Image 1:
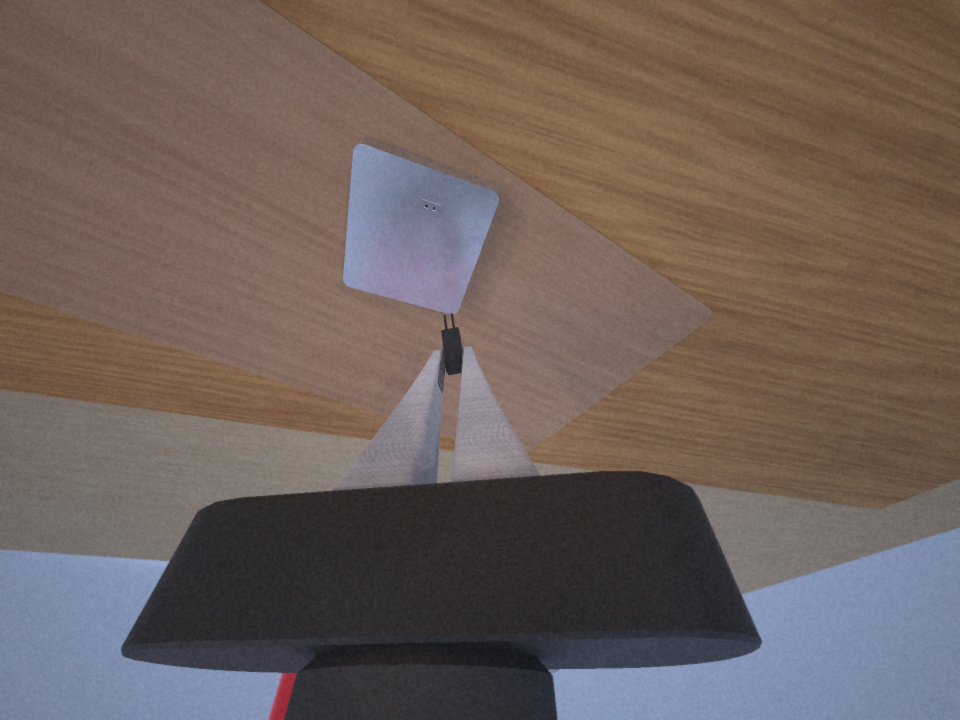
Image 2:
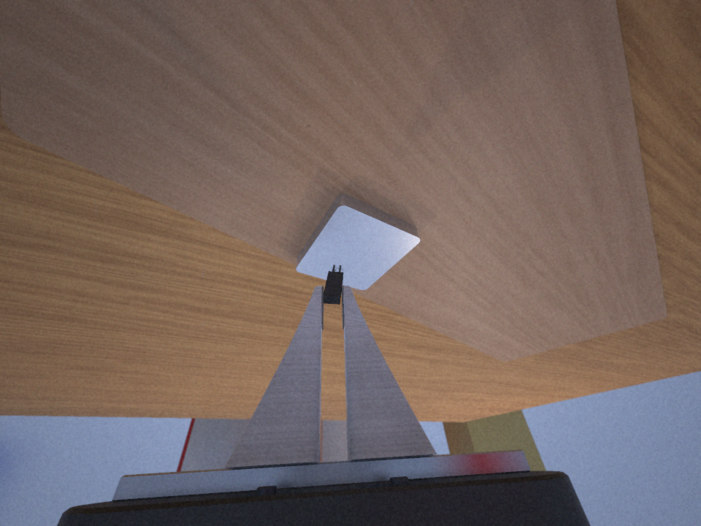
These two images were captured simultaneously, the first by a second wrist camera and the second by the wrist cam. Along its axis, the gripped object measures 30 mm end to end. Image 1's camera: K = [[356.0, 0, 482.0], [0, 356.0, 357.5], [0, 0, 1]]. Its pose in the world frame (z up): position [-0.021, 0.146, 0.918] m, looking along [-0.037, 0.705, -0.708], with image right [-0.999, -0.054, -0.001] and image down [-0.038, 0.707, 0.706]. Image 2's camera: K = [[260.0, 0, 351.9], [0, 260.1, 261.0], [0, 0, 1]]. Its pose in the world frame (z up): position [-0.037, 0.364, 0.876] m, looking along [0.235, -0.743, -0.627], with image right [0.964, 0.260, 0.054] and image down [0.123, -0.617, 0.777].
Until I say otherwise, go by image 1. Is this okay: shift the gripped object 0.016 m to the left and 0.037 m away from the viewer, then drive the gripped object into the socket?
Not yet. That move goes the wrong way. Swing the gripped object's tail end 13° to the left and 15° toward the viewer, pivoting on its tip. Roll it 28° clockwise, as seen from its tail end. Shift the gripped object 0.016 m to the left and 0.037 m toward the viewer. Then guide it straight in.
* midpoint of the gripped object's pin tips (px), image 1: (448, 314)
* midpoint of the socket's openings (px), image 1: (430, 207)
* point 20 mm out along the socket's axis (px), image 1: (425, 227)
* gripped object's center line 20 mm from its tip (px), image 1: (453, 351)
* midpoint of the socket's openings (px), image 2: (337, 271)
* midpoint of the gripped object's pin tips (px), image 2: (337, 265)
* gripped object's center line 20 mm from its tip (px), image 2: (333, 287)
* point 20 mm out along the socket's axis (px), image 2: (338, 294)
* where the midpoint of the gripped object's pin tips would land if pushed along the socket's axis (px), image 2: (336, 232)
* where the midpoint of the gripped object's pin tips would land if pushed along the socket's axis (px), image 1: (451, 283)

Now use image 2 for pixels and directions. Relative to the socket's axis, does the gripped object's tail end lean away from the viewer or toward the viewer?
toward
